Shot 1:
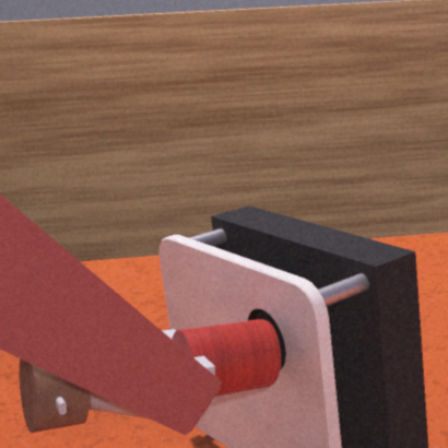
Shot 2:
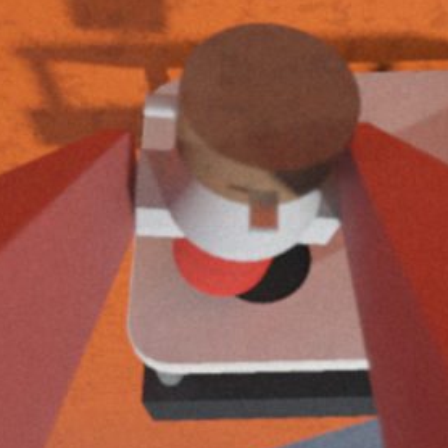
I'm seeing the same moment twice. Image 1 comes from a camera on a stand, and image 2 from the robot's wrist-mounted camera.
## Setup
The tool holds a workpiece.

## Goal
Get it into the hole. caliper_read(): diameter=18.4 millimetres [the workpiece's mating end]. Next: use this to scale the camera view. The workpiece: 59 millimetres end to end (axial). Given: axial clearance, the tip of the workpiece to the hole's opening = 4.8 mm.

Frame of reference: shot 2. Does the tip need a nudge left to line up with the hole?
no
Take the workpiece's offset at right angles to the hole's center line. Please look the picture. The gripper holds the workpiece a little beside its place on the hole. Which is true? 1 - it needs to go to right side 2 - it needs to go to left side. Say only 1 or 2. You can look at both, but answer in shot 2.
1
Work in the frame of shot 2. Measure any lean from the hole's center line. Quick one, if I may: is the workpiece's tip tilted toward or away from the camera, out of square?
Away
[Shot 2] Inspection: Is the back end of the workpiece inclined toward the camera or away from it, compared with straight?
The back end is inclined 11° toward the camera.
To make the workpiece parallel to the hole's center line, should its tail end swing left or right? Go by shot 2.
left
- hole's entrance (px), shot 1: (266, 340)
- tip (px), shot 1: (267, 352)
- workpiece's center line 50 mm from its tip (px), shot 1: (69, 383)
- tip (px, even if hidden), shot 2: (221, 250)
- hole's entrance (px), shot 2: (263, 259)
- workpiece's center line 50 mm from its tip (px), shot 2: (260, 129)
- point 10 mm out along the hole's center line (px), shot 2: (260, 234)
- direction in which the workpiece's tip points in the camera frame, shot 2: [-0.16, 0.35, 0.92]
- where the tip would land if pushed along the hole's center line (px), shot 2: (223, 261)
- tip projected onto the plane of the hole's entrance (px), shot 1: (282, 346)
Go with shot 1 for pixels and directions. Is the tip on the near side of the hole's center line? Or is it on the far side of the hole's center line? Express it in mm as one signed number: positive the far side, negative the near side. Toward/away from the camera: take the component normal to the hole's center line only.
-7.0
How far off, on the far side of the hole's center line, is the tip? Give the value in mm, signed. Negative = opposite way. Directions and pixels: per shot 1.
-7.0
